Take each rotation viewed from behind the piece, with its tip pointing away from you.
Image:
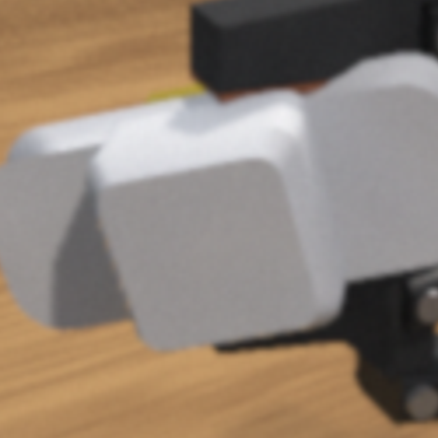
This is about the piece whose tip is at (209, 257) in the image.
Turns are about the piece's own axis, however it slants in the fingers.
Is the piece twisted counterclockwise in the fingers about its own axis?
No
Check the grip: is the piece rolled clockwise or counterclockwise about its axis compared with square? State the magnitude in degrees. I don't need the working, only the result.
Clockwise, 17°
